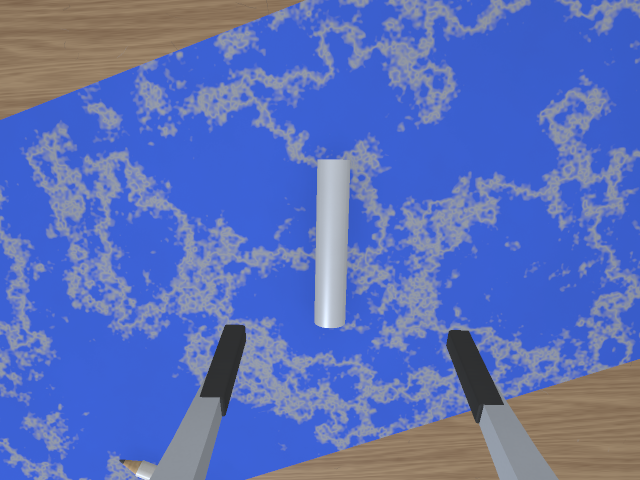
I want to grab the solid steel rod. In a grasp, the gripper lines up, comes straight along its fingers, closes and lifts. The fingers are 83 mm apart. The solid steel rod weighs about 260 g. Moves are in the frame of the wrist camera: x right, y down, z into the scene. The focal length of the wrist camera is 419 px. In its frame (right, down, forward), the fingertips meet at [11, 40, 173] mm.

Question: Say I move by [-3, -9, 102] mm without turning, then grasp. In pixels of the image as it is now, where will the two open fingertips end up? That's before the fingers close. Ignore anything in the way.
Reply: [268, 285] and [394, 288]

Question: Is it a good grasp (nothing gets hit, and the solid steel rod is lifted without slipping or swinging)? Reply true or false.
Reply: true
